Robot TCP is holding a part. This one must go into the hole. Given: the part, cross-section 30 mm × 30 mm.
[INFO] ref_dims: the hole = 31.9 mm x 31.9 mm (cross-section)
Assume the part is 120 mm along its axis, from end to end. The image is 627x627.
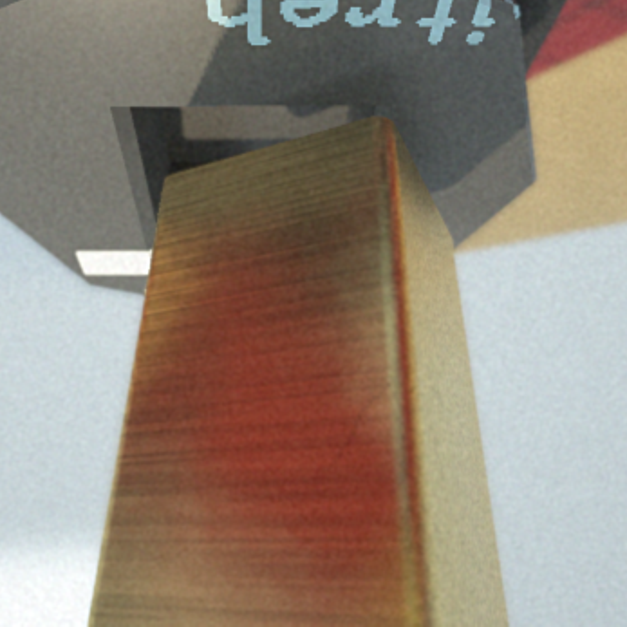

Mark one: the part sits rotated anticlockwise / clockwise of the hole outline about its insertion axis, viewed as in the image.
anticlockwise
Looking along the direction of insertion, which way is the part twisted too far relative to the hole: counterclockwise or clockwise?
counterclockwise
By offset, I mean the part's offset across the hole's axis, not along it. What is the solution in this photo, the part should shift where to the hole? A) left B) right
A
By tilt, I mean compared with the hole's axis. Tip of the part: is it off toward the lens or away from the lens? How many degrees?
Toward the lens, 2°
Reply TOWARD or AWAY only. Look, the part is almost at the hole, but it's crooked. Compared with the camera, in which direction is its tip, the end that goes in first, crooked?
TOWARD
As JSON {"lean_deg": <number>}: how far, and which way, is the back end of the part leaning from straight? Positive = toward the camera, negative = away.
{"lean_deg": -2}
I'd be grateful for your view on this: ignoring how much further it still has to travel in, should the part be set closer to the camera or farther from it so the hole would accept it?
farther
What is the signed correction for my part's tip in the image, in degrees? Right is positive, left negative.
-3°
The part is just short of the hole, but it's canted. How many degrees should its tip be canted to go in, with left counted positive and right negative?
+3°
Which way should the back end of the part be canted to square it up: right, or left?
It should be canted right.
